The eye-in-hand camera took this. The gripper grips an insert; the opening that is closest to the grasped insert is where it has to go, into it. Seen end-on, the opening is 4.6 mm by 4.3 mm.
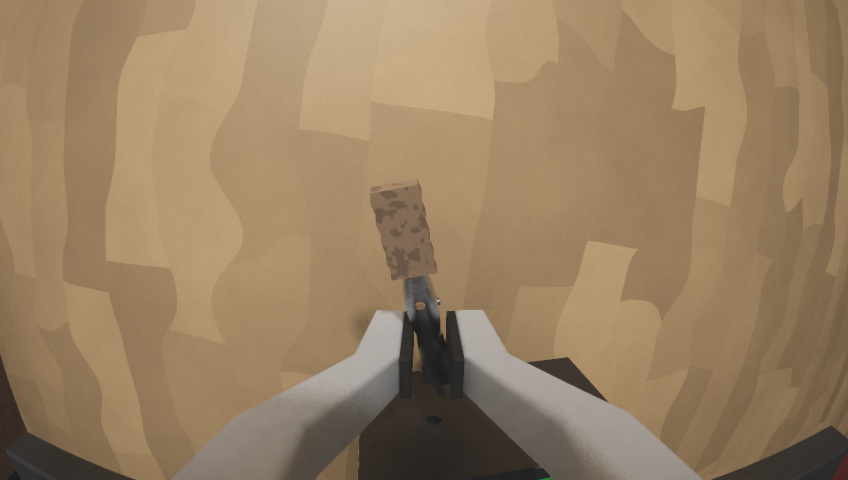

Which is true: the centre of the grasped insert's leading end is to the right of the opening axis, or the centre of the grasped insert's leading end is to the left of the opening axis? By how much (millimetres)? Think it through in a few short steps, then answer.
Tip at (443, 391), opening at (434, 419)
Gap along the axis ≈ 5.3 mm
Pushed straight in, it lands at (443, 406)
Its miss has a component of 8.3 px right
Scale that way ≈ 3.37 px/mm
Offset = 8.3 / 3.37 = 2.5 mm
Final answer: 2.5 mm right
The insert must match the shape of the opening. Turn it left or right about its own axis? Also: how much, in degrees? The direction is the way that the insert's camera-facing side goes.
Can't tell exactly from this view: somewhere between 0° and 29° right. A closer look or another angle would help.
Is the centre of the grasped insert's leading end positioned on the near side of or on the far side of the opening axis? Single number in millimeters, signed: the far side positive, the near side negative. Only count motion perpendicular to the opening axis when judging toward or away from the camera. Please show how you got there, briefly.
Tip at (443, 391), opening at (434, 419)
Gap along the axis ≈ 5.3 mm
Pushed straight in, it lands at (443, 406)
Its miss has a component of 13.8 px to the far side
Scale that way ≈ 1.98 px/mm
Offset = 13.8 / 1.98 = 7.0 mm
Final answer: 7.0
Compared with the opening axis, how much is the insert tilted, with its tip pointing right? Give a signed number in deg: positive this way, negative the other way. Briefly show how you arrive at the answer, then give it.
Tip at (443, 391)
50 mm back along its center line: (409, 253)
If it were straight, that would be at (446, 225)
The difference has a component of 34.7 px left
At about 4.21 px/mm, that's 34.7 / 4.21 = 8.2 mm
Its tail end leans asin(8.2 / 50) = 9° that way, so its tip points right
Final answer: 9
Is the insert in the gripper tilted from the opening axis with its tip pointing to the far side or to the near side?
far side
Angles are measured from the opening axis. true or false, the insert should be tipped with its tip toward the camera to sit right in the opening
true
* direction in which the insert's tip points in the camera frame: [0.18, 0.85, 0.50]
